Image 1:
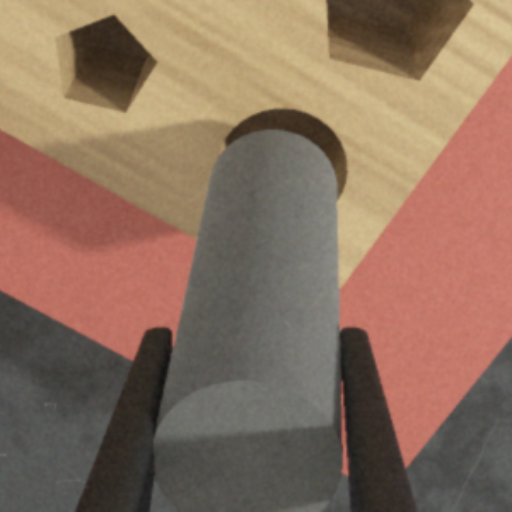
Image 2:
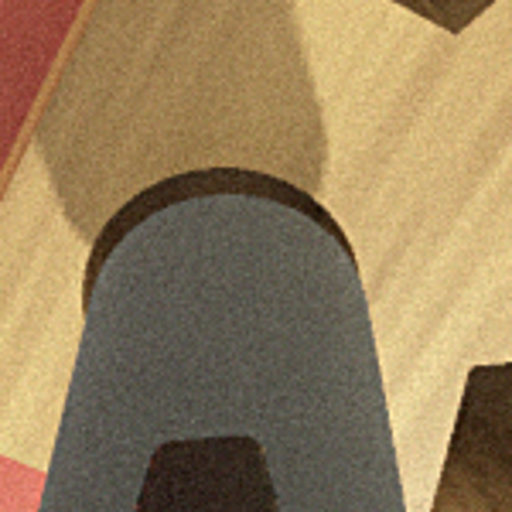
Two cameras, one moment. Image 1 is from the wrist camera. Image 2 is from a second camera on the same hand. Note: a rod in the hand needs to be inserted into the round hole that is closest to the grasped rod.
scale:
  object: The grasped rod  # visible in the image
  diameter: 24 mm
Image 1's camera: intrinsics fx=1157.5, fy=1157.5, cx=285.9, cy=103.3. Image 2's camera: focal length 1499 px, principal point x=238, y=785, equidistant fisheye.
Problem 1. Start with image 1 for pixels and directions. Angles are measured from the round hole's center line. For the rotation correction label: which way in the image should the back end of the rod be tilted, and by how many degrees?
Right, 2°
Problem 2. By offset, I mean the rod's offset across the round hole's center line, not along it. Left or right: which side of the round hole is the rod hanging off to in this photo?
left
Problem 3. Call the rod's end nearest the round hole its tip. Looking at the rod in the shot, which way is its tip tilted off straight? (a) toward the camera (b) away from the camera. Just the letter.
a
